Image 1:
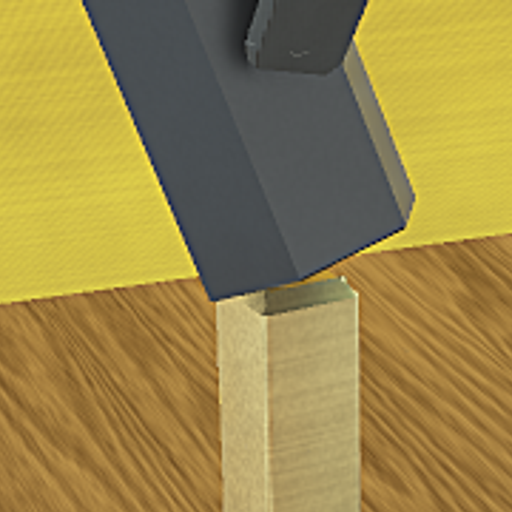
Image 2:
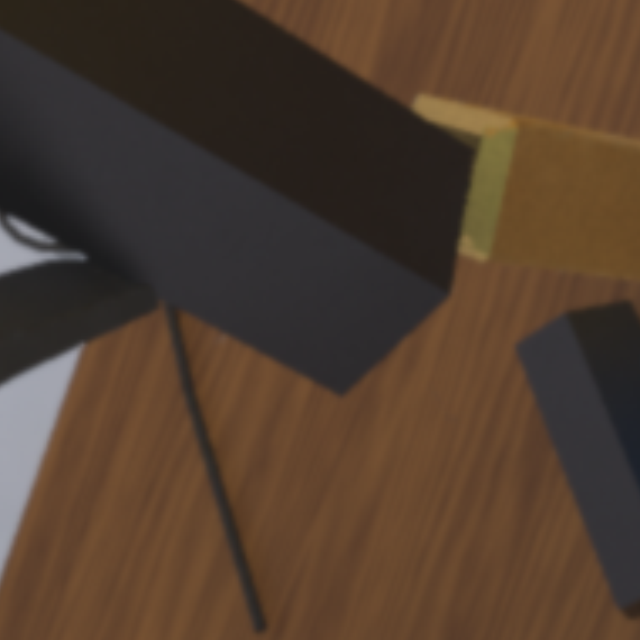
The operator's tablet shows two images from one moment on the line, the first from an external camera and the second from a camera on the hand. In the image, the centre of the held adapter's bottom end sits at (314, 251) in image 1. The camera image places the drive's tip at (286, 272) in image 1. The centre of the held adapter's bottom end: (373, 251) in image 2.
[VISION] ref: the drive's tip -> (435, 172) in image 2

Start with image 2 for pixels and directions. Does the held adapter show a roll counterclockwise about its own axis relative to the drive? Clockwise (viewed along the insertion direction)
No
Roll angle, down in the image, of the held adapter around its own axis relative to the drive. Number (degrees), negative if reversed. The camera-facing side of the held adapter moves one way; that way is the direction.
4
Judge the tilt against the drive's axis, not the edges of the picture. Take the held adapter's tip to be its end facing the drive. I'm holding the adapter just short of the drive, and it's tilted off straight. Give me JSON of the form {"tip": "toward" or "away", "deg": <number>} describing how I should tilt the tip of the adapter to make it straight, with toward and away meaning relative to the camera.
{"tip": "away", "deg": 13}
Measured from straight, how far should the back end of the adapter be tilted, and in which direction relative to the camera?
13°, toward the camera
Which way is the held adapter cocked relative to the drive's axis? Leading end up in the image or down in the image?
Down
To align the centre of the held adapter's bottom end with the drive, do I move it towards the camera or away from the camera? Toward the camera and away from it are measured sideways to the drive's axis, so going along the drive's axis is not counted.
Towards
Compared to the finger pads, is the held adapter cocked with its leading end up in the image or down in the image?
Down
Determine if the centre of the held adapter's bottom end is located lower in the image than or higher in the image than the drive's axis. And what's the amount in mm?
7.7 mm lower
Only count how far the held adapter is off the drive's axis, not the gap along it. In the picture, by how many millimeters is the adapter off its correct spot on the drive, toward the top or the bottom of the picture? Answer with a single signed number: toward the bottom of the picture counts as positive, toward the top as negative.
+7.7 mm
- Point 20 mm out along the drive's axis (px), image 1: (281, 100)
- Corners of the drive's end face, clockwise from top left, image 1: (224, 267), (304, 250), (348, 278), (267, 295)
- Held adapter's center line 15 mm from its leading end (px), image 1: (262, 124)
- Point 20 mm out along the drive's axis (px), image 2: (273, 144)
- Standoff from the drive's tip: 5.1 mm
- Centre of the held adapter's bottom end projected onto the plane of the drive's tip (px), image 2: (413, 256)
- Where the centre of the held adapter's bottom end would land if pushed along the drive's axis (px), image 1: (315, 294)
